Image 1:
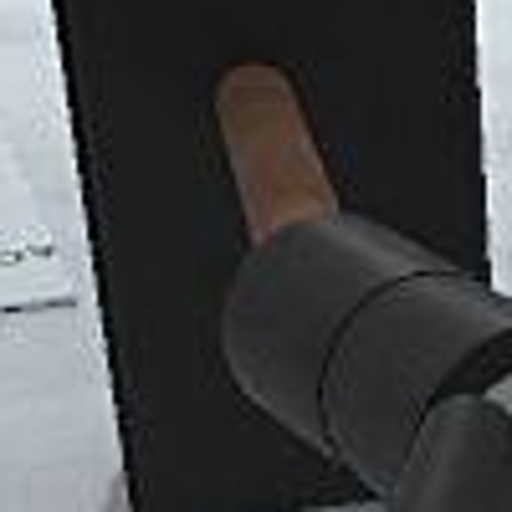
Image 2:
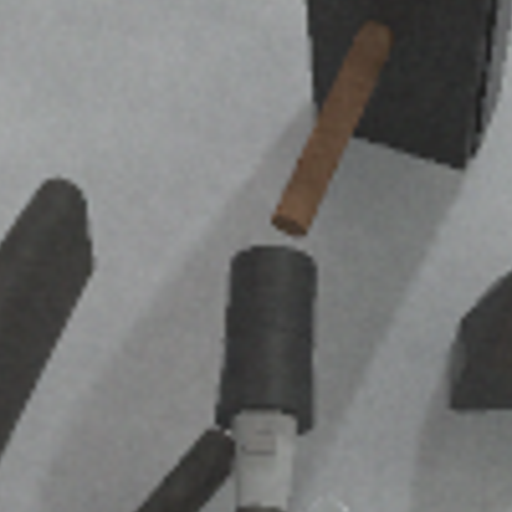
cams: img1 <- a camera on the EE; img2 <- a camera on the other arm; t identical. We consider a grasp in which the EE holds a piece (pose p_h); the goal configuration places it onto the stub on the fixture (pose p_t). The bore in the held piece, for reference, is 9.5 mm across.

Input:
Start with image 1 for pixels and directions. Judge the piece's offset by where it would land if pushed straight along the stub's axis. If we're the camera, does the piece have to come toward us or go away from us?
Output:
toward us

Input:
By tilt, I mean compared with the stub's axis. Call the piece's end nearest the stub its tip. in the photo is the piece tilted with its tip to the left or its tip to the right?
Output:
left

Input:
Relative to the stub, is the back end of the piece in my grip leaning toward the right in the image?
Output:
Yes
